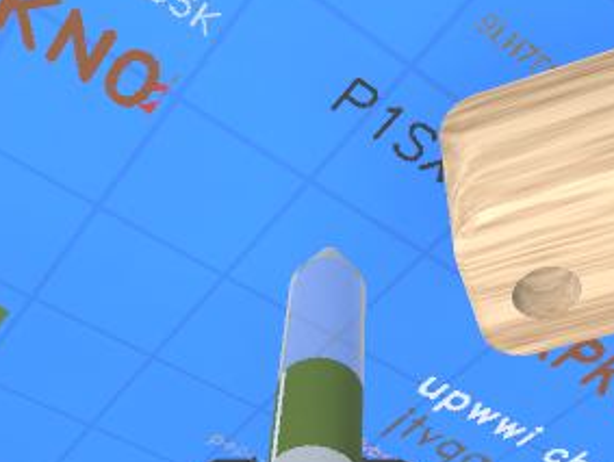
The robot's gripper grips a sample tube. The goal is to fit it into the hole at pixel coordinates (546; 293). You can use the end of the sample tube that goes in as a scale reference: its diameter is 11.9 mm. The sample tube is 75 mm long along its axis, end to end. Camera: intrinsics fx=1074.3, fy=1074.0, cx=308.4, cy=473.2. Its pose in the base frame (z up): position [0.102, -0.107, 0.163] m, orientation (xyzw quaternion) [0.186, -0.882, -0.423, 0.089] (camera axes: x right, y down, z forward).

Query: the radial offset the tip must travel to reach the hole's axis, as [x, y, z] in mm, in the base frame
[-43.7, -0.1, 0.0]
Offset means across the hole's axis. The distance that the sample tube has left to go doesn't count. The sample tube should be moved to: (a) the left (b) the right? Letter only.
b
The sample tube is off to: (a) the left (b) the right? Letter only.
a
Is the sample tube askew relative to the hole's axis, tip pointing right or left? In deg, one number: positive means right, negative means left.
+1
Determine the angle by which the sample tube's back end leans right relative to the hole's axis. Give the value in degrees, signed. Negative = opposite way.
-1
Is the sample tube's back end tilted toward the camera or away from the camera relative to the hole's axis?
Toward
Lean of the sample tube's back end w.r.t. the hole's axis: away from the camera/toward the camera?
Toward
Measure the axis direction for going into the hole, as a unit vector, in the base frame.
[0.00, 0.00, -1.00]
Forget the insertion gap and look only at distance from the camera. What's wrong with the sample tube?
Too close to the camera.
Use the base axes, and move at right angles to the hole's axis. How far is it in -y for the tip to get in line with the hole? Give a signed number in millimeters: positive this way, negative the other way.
+0.1
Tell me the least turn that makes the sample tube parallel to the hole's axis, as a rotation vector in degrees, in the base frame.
[-7, -7, 0]
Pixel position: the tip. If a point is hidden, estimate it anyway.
[330, 255]
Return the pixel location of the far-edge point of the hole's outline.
[547, 318]
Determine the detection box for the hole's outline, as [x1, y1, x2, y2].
[512, 266, 581, 318]
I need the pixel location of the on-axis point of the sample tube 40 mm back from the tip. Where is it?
[318, 406]
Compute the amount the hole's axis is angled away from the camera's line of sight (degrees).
43°
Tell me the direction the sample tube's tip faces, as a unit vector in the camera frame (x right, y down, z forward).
[0.05, -0.67, 0.74]
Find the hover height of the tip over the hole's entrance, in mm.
10.5 mm
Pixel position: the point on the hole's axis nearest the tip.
[554, 333]
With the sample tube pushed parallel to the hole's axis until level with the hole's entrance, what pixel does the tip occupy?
[329, 215]
